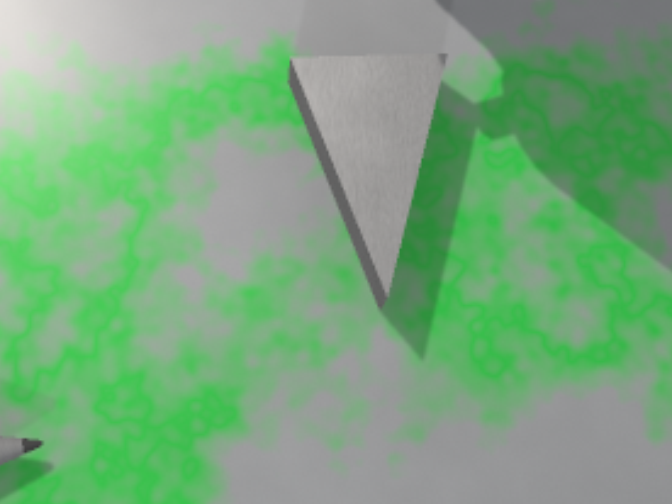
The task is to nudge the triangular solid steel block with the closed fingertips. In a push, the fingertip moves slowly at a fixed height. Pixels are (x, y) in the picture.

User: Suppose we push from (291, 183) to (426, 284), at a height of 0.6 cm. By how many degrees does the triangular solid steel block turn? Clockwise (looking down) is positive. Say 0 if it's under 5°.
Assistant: -24
